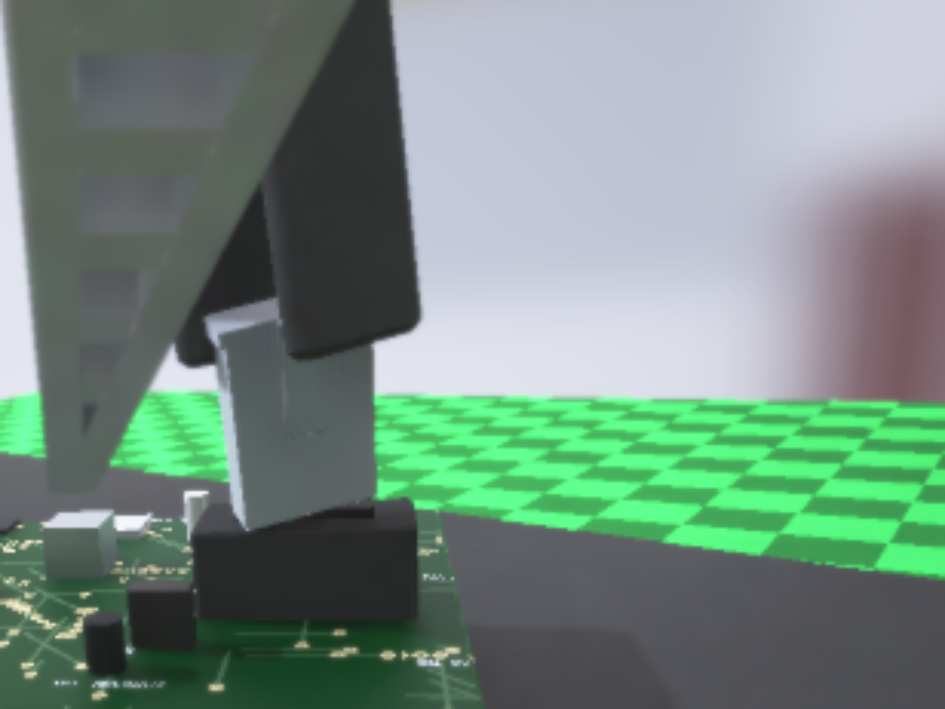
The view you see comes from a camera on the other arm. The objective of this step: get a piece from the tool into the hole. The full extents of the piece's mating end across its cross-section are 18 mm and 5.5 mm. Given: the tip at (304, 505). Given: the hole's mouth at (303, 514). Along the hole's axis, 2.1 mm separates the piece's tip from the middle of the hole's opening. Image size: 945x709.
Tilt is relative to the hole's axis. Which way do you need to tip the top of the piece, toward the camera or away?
away
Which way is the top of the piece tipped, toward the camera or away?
toward
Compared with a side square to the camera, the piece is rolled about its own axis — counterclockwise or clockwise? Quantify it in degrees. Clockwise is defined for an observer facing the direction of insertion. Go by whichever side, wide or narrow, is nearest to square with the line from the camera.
Counterclockwise, 19 degrees
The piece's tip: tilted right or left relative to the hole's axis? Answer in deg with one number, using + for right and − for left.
2
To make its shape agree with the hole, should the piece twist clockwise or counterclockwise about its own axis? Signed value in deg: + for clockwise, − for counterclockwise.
24
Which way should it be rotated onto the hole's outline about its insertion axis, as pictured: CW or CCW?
CW
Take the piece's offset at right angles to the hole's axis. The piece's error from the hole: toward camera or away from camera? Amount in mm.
Toward camera, 3.1 mm.
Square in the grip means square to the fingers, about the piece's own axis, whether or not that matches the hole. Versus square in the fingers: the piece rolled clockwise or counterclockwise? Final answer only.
Clockwise
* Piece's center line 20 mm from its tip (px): (294, 367)
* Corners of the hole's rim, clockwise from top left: (238, 511), (374, 507), (374, 518), (233, 521)
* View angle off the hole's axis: 76 degrees
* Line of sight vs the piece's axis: 57 degrees
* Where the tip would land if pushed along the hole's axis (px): (305, 520)
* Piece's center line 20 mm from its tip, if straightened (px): (298, 352)
